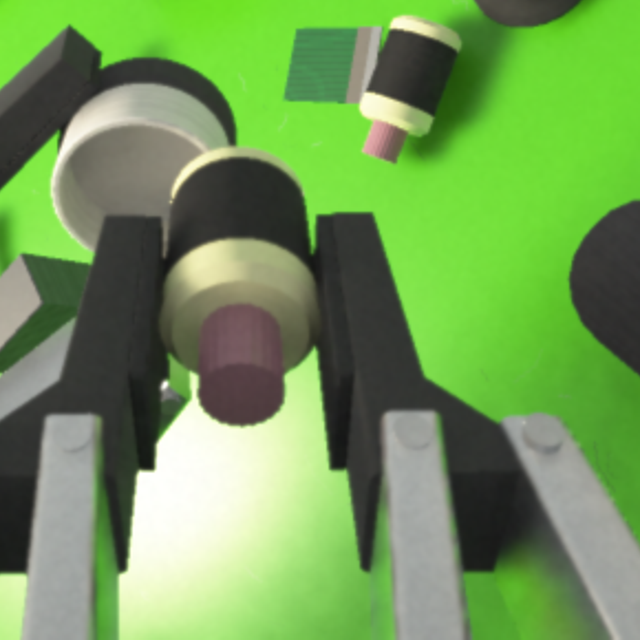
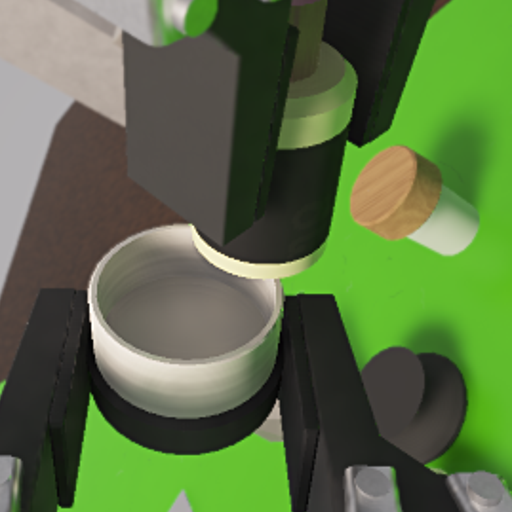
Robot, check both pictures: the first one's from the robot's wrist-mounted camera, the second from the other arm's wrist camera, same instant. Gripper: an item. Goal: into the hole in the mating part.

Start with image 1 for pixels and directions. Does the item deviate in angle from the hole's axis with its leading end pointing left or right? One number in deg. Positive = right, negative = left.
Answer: 0
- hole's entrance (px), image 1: (140,196)
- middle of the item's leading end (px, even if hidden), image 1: (238,197)
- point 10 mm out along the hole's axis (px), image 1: (135,228)
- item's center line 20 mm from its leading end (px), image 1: (239,265)
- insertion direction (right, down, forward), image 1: [0.01, -0.47, 0.88]
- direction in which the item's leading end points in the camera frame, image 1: [0.01, -0.47, 0.88]
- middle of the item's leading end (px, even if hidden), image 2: (258,238)
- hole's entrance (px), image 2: (186,288)
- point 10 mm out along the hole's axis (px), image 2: (187,245)
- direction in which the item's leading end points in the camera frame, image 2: [0.00, 0.75, 0.66]
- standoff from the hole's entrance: 0.2 mm
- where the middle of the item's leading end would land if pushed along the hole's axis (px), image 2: (258,239)
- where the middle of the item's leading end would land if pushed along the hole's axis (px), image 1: (238,197)
